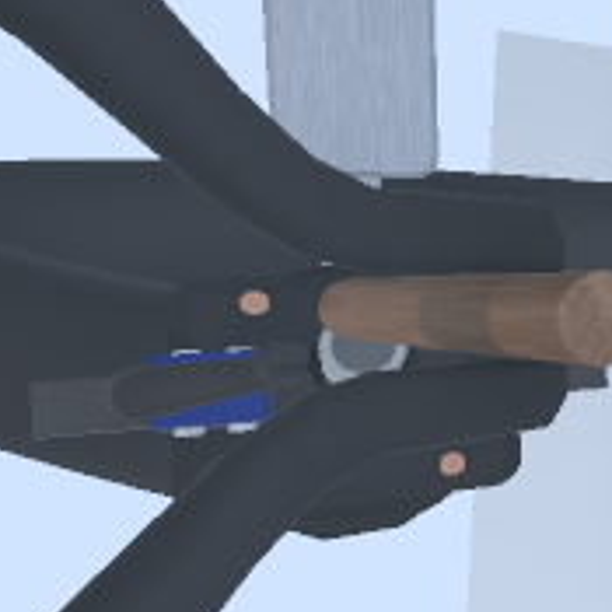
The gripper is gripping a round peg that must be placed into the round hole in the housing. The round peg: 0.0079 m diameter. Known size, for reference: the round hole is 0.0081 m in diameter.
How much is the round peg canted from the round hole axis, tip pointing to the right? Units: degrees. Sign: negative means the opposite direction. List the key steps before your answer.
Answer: Tip at [355, 309]
50 mm back along its center line: [515, 315]
If it were straight, that would be at [362, 225]
The difference has a component of 163.1 px to the right
At about 12.73 px/mm, that's 163.1 / 12.73 = 12.8 mm
Its tail end leans asin(12.8 / 50) = 15° that way, so its tip points to the left
Final answer: -15
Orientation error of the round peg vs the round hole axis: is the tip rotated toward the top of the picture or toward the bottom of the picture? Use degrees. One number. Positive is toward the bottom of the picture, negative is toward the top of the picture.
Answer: -7
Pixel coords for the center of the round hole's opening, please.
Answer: [364, 345]
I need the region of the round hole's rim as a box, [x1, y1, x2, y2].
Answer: [332, 318, 396, 371]
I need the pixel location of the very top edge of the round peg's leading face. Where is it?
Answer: [360, 278]
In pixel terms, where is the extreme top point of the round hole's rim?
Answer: [367, 318]
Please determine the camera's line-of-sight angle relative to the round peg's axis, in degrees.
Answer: 15
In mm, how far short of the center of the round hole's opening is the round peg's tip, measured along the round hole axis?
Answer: Hard to tell when looking along the axis: about 11 to 30 mm. A look from the side would settle it.
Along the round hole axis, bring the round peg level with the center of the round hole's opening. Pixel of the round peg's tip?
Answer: [352, 335]
